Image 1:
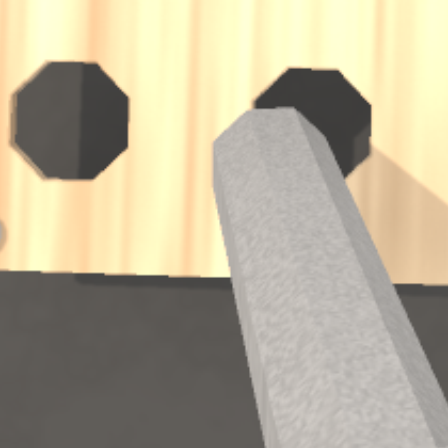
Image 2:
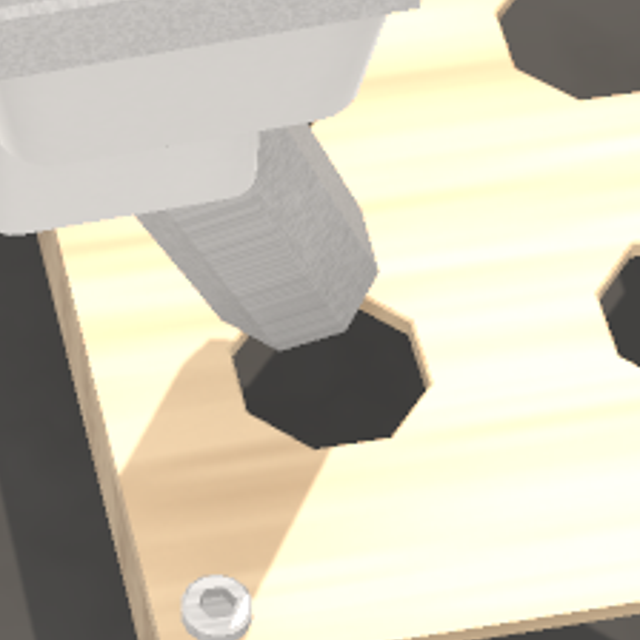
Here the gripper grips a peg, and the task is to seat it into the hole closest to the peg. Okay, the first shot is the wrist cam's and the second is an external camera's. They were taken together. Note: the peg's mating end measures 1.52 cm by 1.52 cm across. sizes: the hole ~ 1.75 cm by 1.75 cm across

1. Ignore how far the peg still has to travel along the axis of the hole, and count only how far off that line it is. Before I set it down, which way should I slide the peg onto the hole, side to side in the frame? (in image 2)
Right
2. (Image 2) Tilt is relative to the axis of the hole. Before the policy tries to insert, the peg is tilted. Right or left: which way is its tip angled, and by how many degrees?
Right, 13 degrees
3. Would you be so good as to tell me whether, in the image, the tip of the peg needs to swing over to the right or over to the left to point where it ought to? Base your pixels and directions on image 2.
It needs to swing 13° over to the left.
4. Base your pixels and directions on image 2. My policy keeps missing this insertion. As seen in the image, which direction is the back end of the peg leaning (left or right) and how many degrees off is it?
Left, 13 degrees
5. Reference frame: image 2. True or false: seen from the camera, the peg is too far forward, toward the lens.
False
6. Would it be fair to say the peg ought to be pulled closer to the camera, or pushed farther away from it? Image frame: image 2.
pulled
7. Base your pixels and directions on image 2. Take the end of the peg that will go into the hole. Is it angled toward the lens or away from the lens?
Away from the lens
